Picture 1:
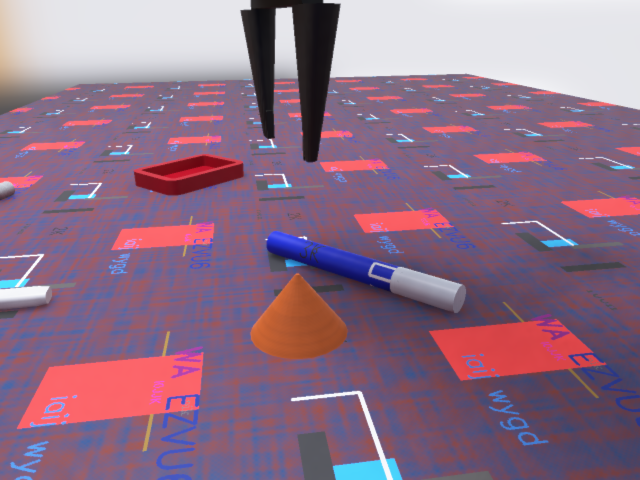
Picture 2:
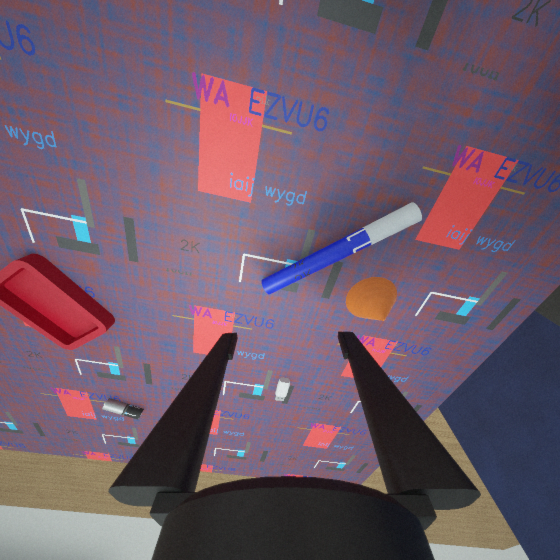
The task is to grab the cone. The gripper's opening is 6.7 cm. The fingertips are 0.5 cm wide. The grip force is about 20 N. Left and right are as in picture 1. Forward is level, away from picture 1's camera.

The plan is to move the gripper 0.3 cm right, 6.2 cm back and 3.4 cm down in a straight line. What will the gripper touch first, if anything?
Nothing
